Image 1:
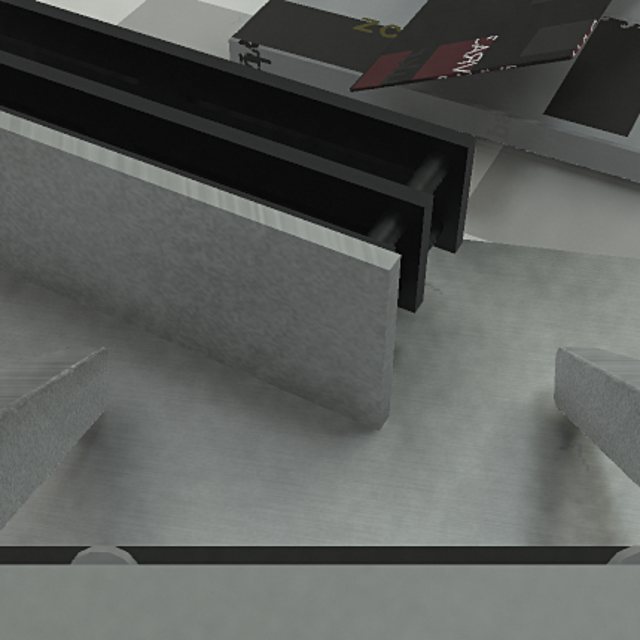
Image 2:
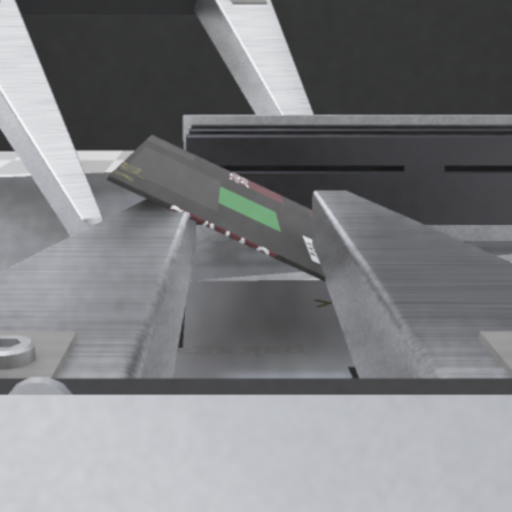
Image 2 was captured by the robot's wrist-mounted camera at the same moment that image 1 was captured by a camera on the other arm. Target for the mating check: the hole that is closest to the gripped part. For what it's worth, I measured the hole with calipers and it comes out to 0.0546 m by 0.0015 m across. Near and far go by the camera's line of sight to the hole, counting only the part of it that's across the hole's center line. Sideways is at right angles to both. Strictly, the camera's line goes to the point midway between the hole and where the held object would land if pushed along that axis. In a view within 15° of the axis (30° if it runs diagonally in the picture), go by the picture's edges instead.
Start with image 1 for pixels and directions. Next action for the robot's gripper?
Roll the gripped part 25° counterclockwise, as seen from its tail end. Shift the gripped part 16 mm left and 11 mm away from the camera. Then guide it straight in.
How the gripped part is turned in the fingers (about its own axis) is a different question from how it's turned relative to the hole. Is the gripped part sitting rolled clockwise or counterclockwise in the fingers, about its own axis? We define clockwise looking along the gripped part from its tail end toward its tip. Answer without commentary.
Clockwise
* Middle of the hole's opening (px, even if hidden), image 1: (308, 124)
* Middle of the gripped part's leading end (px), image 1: (451, 75)
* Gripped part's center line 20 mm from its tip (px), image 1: (488, 29)
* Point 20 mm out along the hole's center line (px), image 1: (354, 75)
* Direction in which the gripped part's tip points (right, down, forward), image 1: [-0.49, 0.68, -0.56]
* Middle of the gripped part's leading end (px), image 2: (245, 180)
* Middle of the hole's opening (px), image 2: (309, 169)
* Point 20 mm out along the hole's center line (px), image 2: (315, 179)
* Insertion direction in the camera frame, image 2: [0.00, -0.17, 0.98]
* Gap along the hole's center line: 28 mm
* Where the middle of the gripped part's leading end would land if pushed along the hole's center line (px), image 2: (244, 166)
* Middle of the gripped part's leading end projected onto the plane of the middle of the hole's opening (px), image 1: (392, 148)
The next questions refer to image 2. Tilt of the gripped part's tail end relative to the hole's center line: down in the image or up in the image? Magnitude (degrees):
1° up
